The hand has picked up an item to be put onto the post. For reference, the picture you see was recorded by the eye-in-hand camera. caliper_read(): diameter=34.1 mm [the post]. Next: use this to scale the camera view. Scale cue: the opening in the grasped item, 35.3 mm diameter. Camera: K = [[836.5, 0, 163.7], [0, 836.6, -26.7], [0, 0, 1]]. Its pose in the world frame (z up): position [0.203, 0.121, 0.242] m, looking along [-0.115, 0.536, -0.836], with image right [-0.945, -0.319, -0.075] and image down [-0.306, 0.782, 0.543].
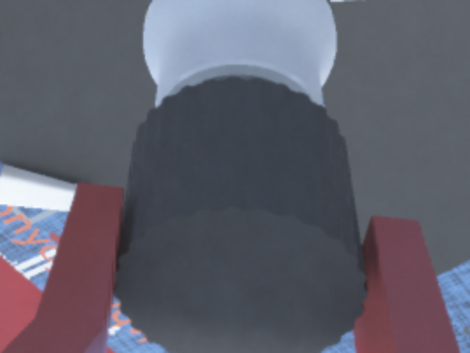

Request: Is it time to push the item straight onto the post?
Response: Yes. It's lined up and straight, so guide it straight on.

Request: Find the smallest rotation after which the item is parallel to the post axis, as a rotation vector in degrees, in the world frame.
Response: [0, 0, 0]

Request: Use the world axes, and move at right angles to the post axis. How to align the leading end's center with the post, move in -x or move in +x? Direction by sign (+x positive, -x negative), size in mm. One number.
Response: 0.0

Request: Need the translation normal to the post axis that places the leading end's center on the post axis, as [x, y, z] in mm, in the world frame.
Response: [0.0, 0.0, 0.0]

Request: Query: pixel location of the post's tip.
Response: (238, 128)

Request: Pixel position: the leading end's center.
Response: (238, 158)

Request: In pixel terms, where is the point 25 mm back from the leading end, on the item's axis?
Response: (238, 269)

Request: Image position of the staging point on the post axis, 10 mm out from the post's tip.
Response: (238, 165)

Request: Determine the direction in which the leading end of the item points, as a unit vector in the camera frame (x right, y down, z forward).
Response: [0.07, -0.54, 0.84]

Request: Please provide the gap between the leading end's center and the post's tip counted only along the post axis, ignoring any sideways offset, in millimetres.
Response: 8.2 mm

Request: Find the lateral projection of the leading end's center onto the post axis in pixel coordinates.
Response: (238, 158)

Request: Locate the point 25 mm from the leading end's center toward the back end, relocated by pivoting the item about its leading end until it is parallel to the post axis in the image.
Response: (238, 269)

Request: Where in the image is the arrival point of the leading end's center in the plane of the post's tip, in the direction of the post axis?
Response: (238, 128)
